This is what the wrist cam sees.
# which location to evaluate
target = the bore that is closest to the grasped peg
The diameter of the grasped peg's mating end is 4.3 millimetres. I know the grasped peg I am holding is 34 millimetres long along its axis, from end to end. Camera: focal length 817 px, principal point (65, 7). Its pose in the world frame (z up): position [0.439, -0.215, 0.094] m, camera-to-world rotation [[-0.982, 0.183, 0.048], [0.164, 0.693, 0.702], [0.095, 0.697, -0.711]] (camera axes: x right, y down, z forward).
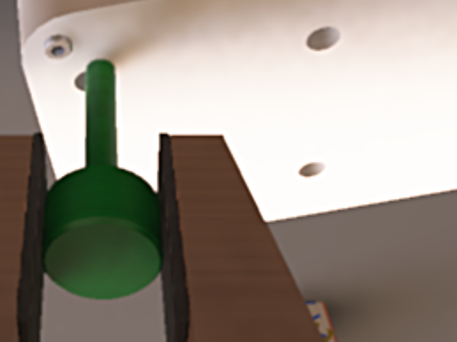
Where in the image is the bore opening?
(90, 81)
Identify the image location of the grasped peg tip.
(100, 70)
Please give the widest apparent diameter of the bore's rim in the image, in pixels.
34
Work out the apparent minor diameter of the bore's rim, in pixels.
22
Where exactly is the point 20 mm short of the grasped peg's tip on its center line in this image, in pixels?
(101, 172)
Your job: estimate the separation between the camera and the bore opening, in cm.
11.9 cm
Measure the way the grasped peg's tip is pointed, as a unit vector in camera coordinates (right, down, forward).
[0.03, -0.55, 0.83]
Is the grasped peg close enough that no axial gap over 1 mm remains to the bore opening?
Yes
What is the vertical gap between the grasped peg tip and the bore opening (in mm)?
0.6
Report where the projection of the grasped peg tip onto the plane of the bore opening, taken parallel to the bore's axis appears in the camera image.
(100, 67)
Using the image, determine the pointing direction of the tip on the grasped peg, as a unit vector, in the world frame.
[-0.09, 0.21, -0.97]
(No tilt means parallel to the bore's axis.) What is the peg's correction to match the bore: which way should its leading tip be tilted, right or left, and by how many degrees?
Left, 5.7 degrees
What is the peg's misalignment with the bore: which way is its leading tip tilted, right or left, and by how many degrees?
Right, 5.7 degrees
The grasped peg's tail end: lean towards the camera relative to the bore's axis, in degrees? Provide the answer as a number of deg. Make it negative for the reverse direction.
+11.9
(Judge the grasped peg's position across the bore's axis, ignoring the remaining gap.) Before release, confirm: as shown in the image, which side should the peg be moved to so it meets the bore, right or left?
Left
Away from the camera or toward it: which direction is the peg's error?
Toward the camera.
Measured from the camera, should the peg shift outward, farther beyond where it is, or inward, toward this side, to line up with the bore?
Outward
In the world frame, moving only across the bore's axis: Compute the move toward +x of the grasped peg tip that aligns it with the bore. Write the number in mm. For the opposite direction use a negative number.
+1.7
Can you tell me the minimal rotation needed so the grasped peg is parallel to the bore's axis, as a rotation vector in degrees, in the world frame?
[-12, -5, 0]
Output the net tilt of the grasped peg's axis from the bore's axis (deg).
13.1
